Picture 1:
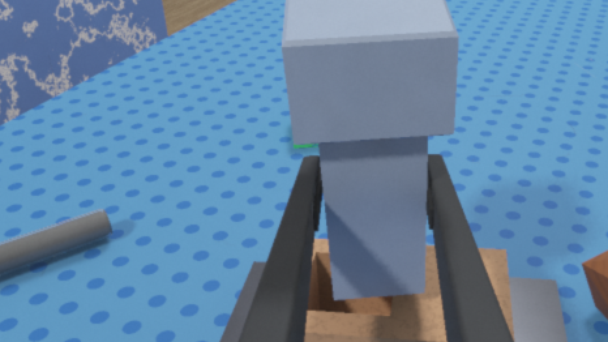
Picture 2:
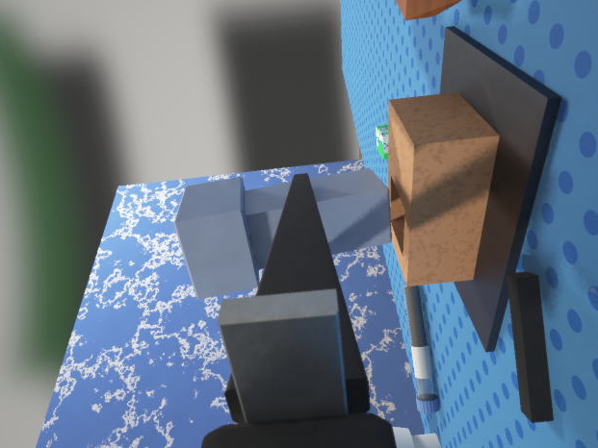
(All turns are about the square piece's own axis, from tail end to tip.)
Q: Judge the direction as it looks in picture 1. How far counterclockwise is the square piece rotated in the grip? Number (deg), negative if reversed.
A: +3
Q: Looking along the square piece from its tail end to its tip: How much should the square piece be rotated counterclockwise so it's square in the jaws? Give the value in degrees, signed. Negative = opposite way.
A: -3
